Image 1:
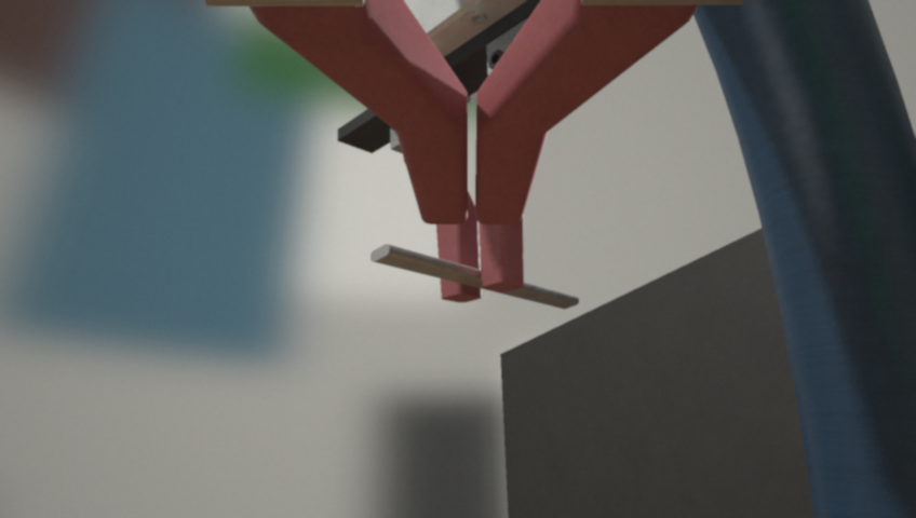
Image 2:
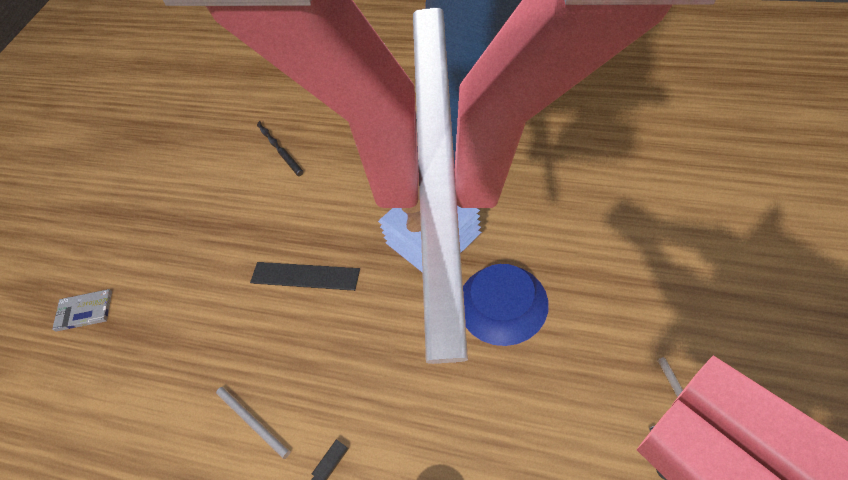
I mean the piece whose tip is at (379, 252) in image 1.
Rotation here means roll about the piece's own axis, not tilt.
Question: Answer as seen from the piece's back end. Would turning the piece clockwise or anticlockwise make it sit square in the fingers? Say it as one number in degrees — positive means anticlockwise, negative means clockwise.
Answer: 7
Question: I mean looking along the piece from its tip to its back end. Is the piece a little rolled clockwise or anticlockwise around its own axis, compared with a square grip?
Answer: Anticlockwise
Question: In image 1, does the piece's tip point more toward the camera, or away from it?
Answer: Toward
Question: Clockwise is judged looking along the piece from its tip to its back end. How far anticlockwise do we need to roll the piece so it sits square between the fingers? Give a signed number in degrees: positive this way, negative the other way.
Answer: -7
